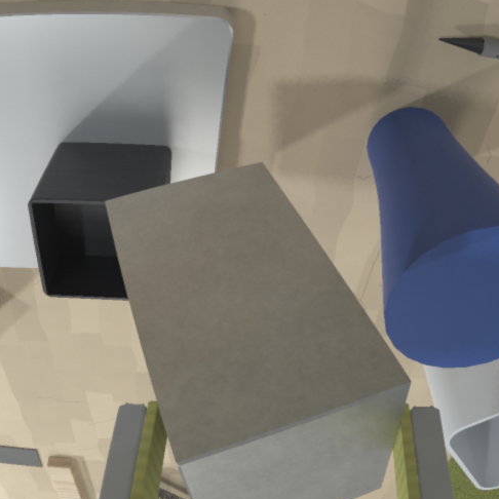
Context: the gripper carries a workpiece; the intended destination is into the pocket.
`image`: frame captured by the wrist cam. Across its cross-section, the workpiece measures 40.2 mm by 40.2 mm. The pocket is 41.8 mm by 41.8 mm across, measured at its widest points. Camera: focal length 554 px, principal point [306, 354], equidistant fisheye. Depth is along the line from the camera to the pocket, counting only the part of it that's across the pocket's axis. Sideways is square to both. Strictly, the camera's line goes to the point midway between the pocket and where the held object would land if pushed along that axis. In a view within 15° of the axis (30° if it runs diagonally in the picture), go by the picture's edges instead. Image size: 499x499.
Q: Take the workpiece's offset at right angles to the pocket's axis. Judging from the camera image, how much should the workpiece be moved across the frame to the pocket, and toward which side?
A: 29 mm toward the left
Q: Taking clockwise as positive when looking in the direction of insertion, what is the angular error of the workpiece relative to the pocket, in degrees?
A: -10°
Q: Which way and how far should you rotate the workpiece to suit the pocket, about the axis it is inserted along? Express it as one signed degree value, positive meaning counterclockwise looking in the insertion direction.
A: -10°
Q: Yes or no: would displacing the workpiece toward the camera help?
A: No
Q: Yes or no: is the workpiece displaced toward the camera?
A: Yes
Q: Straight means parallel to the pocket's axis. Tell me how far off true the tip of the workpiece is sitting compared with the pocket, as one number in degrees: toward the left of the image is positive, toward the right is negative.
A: 17°
